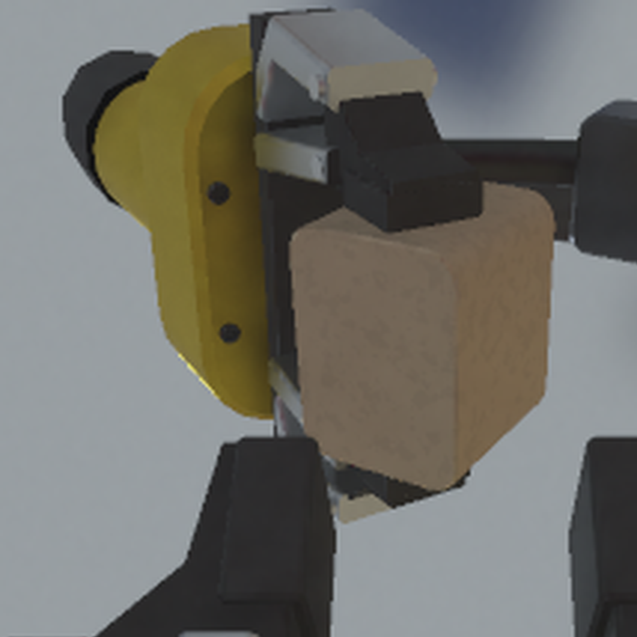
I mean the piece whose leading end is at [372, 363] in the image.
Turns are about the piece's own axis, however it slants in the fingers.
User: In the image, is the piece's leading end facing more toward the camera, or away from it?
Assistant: toward
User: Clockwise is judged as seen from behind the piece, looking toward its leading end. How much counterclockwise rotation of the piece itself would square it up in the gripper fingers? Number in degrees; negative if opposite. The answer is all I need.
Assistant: 2
